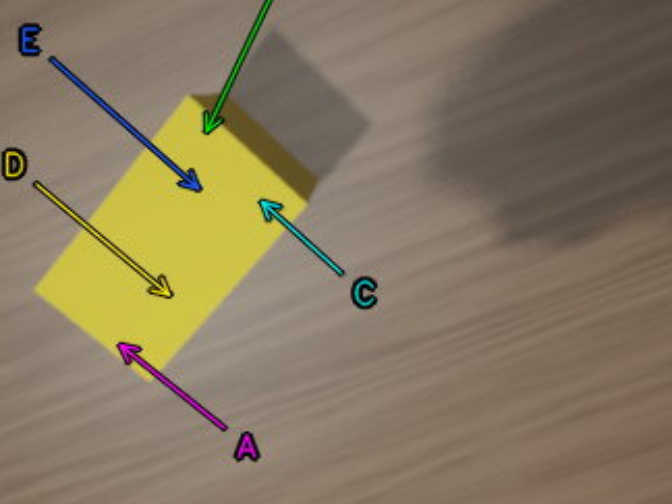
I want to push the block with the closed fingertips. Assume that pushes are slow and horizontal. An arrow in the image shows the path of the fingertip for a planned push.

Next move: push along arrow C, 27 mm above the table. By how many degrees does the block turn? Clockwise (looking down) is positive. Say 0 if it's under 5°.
-26
